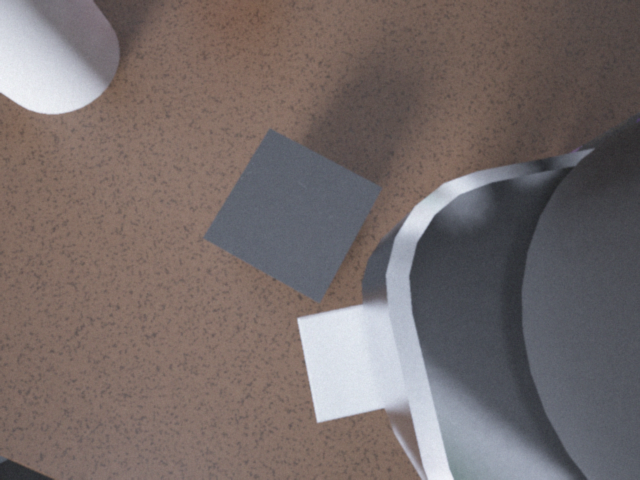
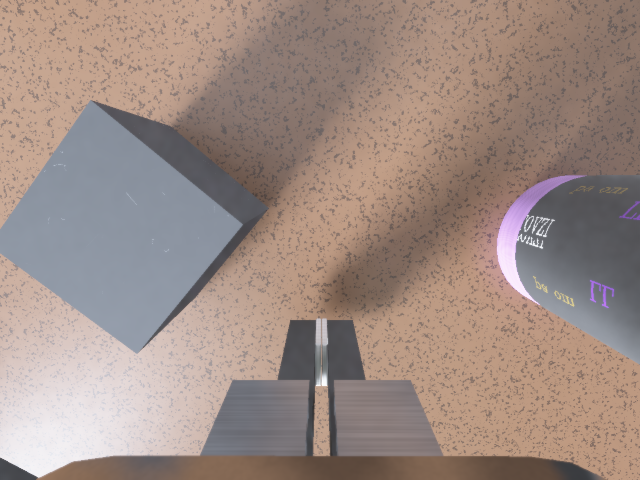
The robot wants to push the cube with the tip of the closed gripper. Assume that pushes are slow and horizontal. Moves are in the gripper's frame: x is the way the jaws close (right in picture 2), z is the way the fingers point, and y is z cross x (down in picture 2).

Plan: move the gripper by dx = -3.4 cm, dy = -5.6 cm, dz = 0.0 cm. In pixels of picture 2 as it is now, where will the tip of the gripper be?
(235, 206)

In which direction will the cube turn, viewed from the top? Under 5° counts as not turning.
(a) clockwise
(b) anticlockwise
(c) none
b

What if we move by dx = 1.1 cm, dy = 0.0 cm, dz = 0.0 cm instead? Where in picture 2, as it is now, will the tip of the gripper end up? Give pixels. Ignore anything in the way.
(347, 336)

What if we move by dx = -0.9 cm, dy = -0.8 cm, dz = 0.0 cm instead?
(300, 319)
